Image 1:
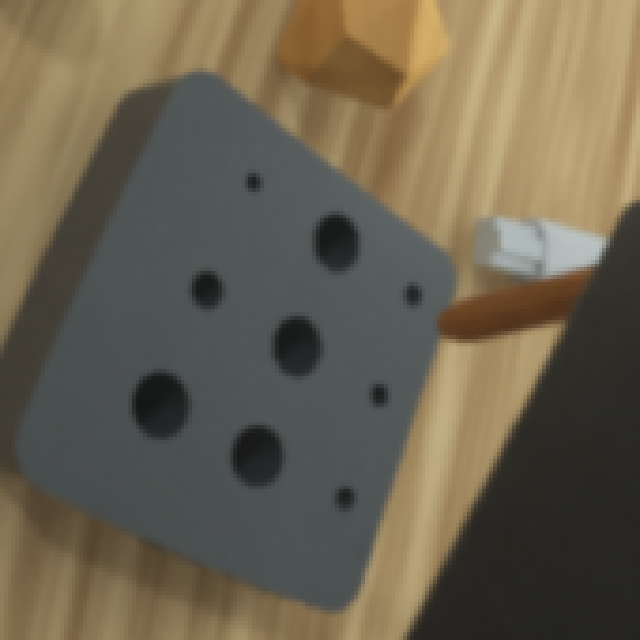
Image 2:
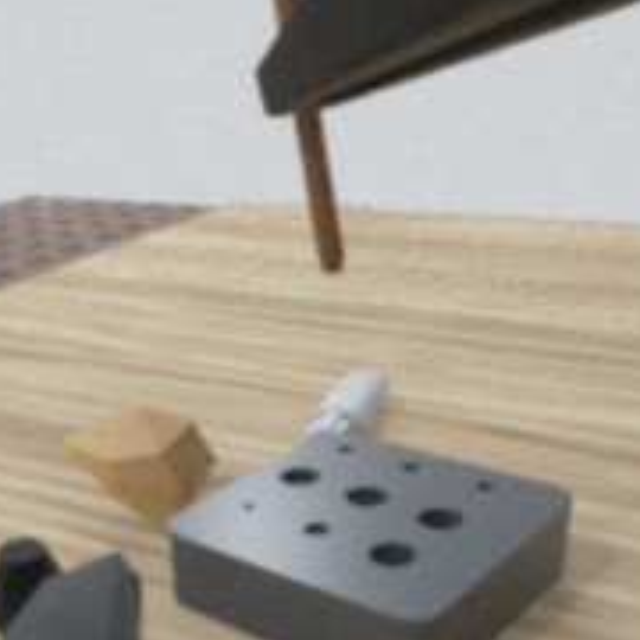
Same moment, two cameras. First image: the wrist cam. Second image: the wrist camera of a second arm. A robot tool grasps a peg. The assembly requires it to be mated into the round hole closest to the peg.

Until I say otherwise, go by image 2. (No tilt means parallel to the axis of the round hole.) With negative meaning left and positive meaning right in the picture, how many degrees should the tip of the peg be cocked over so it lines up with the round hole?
-9.3°

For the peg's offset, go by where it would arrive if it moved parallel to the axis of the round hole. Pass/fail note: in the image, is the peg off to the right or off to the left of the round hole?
Off to the right

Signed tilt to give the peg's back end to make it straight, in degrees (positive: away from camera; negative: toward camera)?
-4.1°

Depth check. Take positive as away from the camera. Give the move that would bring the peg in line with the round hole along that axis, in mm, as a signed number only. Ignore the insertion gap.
+5.6
